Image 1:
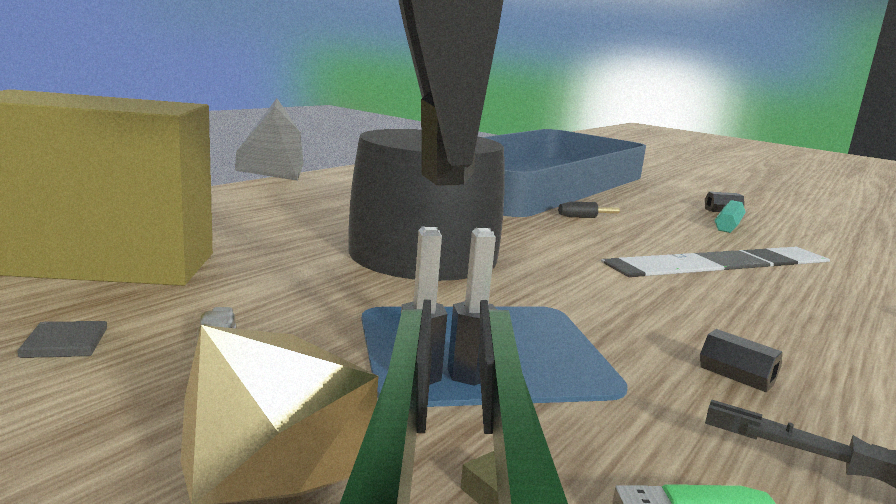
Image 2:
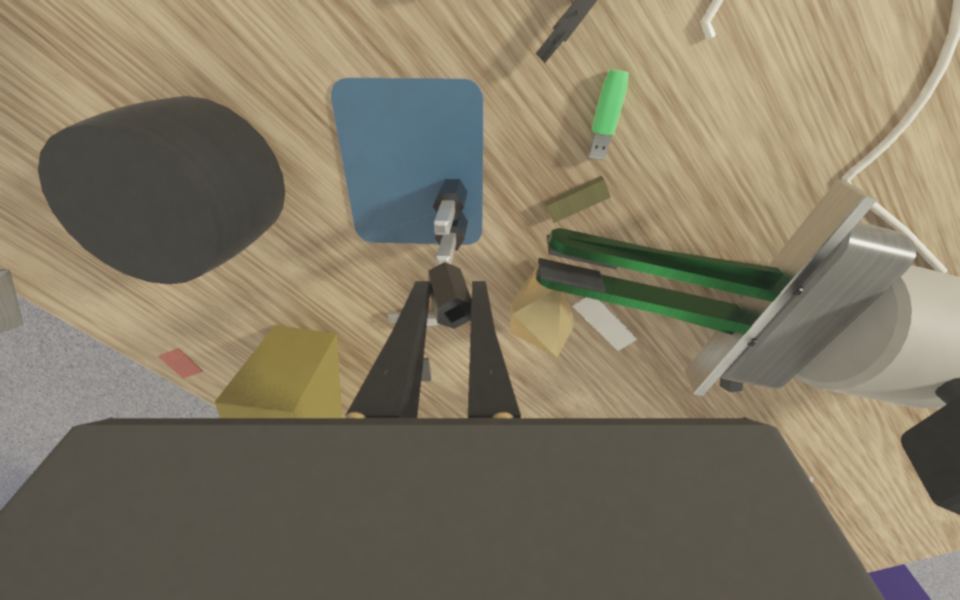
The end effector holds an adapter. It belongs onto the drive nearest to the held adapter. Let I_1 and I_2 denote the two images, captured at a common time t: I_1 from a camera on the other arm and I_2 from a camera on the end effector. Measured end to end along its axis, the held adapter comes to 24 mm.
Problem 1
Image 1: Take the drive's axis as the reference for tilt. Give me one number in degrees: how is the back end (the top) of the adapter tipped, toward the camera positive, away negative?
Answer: +18°
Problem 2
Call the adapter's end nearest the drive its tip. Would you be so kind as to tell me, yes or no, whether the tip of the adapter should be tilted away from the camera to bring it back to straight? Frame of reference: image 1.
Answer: No
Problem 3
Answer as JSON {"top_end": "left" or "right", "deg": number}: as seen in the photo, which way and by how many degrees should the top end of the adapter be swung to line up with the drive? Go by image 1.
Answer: {"top_end": "right", "deg": 3}
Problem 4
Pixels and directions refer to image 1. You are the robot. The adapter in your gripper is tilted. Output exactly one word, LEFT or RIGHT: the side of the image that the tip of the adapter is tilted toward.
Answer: RIGHT
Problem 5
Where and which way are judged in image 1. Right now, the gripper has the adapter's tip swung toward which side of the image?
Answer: Right
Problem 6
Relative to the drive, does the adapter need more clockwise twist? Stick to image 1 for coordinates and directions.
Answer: Yes.
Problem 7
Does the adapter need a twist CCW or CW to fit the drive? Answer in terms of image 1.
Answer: It needs a 25° twist CW.
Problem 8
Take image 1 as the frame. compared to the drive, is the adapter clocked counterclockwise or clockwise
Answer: counterclockwise
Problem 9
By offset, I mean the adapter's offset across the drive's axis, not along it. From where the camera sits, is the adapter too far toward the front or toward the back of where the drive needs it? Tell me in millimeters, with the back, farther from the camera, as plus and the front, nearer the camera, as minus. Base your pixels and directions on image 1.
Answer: -2.1 mm
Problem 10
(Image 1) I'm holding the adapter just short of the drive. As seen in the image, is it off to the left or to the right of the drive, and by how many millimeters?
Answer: To the right, 3.9 mm
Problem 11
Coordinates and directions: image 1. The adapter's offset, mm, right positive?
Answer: 3.9 mm
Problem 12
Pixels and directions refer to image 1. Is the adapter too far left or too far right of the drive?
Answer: right
